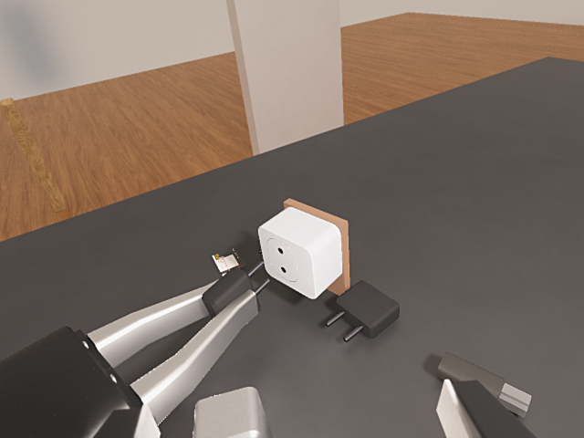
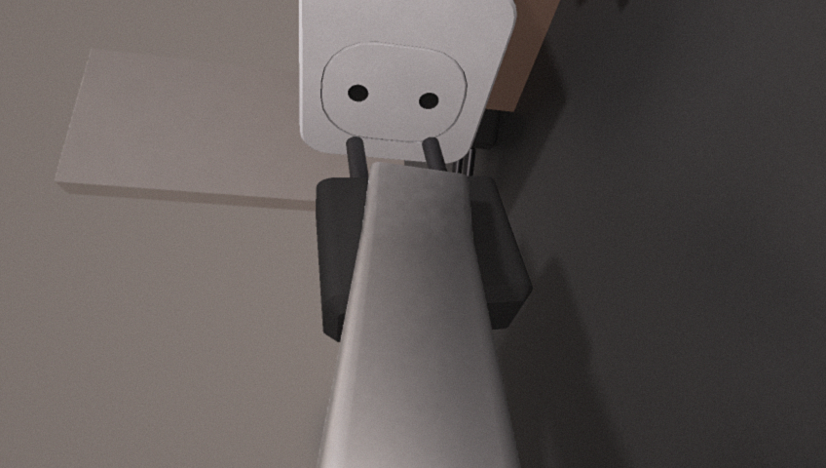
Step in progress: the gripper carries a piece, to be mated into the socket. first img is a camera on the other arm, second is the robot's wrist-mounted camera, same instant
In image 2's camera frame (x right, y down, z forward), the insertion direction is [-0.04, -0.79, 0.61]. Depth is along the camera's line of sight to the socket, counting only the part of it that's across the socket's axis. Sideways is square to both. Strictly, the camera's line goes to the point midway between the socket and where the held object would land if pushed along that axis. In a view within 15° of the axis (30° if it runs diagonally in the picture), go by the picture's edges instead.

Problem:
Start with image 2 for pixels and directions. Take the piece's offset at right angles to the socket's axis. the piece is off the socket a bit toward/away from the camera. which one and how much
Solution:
away, 1.1 mm
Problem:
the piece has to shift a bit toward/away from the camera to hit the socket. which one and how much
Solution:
toward, 1.1 mm
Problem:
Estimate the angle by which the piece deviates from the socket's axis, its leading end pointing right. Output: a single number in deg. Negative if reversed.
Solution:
-7
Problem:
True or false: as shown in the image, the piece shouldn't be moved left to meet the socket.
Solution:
True
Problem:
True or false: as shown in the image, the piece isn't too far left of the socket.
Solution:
False
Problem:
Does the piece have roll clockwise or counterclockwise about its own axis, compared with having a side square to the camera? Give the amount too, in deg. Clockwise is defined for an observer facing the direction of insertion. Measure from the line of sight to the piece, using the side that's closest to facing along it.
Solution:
clockwise, 16°
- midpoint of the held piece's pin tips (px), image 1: [265, 271]
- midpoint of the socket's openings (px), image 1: [282, 260]
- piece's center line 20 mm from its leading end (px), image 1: [246, 289]
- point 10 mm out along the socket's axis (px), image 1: [272, 267]
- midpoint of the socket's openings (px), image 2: [393, 97]
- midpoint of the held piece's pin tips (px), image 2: [392, 142]
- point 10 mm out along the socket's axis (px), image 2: [394, 121]
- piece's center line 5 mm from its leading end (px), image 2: [395, 156]
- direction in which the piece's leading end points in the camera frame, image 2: [-0.16, -0.79, 0.59]
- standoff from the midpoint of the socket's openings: 16.2 mm
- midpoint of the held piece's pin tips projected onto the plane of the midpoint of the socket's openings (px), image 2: [391, 100]
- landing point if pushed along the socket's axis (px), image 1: [280, 259]
